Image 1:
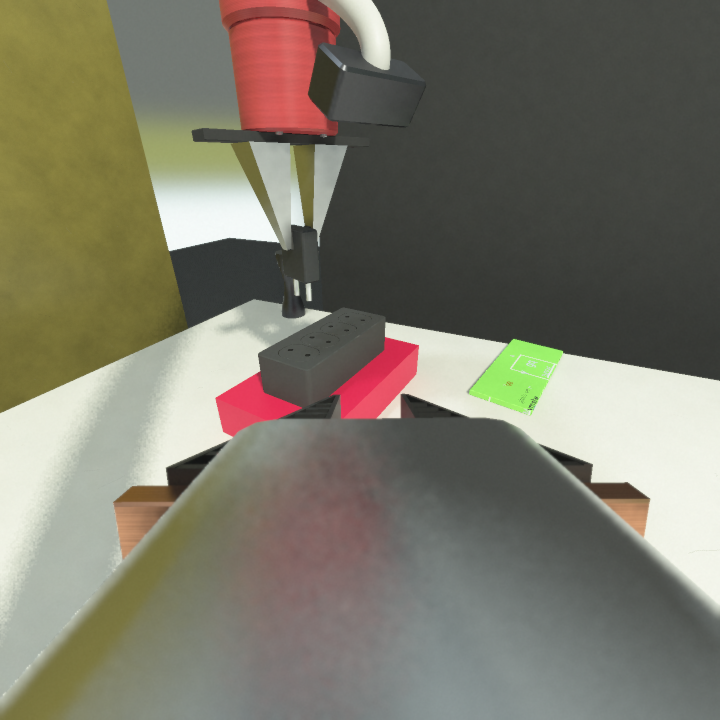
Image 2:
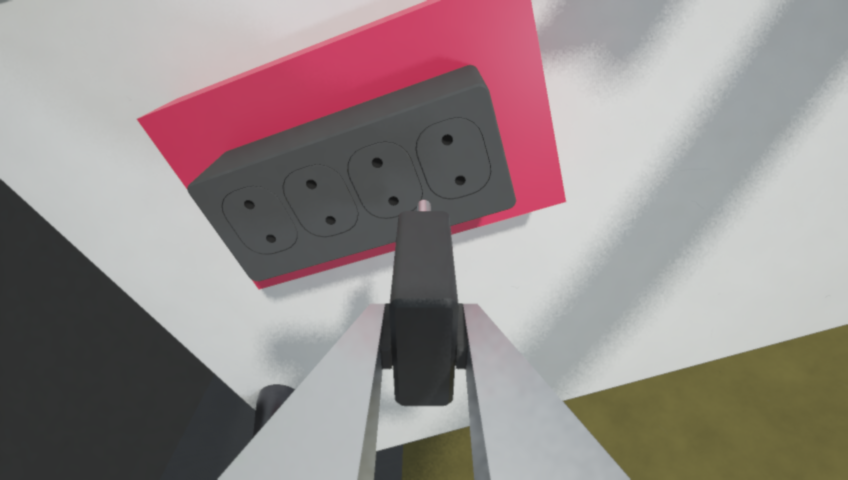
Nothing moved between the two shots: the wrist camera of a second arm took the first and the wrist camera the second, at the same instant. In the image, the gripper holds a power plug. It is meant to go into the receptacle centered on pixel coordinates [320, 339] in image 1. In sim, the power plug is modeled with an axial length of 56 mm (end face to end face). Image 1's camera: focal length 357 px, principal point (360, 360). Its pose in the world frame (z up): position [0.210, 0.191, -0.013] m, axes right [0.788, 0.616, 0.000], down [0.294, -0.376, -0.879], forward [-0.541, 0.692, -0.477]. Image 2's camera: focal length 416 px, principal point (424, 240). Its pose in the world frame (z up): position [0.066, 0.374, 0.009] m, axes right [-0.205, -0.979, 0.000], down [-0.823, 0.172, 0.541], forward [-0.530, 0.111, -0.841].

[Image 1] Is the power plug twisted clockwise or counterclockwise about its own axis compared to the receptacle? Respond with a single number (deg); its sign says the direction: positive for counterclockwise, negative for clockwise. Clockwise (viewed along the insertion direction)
-19

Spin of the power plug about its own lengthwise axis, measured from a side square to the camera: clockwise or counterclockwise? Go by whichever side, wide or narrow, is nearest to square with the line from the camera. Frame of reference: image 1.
counterclockwise

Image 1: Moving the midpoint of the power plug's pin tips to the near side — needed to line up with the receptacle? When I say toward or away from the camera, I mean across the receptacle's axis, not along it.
no

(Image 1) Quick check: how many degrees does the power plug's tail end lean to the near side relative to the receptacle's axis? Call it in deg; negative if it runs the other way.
0

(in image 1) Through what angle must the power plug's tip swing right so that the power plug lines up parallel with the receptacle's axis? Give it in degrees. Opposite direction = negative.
0
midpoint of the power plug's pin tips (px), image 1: (303, 298)
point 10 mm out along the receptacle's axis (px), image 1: (319, 329)
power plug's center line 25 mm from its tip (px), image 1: (300, 268)
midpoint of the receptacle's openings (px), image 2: (385, 182)
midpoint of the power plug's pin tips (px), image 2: (424, 230)
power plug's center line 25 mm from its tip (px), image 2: (424, 275)
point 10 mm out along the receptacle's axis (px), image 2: (383, 192)
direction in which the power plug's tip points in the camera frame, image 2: [0.00, -0.54, 0.84]
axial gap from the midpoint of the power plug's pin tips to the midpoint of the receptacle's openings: 44.8 mm
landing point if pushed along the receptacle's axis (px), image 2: (424, 175)
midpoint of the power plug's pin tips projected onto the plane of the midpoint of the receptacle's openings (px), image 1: (306, 345)

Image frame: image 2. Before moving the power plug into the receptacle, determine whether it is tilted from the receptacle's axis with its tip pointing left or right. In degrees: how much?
0°
